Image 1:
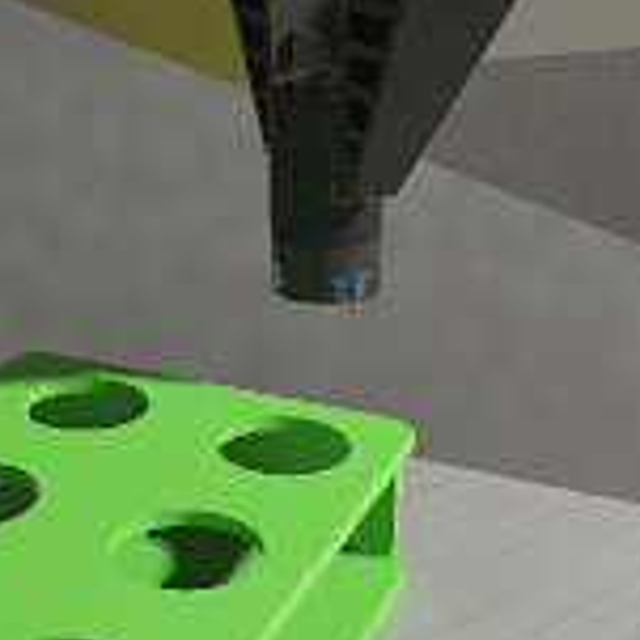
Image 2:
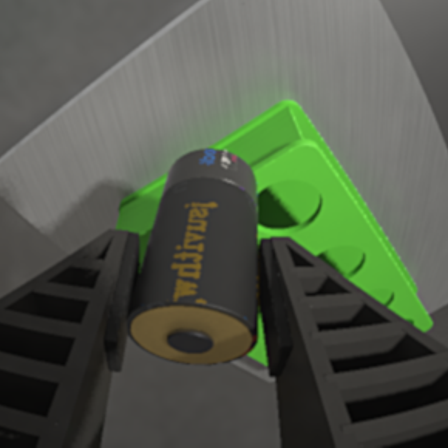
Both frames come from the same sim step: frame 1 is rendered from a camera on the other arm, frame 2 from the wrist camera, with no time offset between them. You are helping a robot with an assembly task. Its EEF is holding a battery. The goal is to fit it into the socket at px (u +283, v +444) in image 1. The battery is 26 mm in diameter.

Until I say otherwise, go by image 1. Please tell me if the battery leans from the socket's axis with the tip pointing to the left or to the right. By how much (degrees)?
2° right
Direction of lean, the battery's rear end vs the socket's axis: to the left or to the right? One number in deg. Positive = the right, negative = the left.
-2
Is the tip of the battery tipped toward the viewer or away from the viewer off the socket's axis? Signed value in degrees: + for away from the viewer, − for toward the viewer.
-5
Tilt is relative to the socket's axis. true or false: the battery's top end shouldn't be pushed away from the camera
true
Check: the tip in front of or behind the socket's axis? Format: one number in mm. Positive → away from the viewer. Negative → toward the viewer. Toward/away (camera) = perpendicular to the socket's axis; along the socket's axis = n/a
39.8
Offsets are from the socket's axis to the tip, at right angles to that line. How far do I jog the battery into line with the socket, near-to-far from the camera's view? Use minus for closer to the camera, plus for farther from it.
-39.8 mm
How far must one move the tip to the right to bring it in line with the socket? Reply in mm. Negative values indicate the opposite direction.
-8.5
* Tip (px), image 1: [327, 290]
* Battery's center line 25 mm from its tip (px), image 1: [326, 184]
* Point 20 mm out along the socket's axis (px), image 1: [286, 354]
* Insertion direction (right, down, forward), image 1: [-0.02, 0.98, 0.22]
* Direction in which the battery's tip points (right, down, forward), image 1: [0.02, 0.99, 0.14]
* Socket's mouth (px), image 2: [285, 209]
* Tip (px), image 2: [211, 185]
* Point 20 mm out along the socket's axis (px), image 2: [295, 248]
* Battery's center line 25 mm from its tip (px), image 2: [203, 249]
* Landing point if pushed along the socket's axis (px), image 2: [210, 147]
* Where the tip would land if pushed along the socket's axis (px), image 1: [324, 372]
